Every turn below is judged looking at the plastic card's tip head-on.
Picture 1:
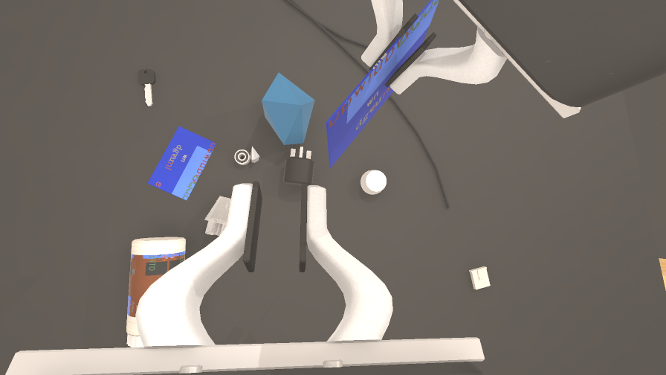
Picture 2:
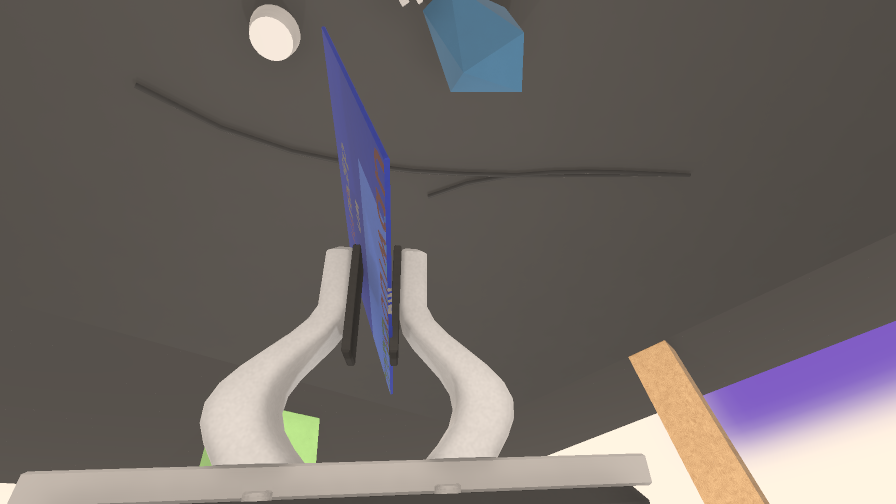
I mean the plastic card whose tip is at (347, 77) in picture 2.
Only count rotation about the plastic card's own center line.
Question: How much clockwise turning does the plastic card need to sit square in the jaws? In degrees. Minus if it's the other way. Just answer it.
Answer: 19
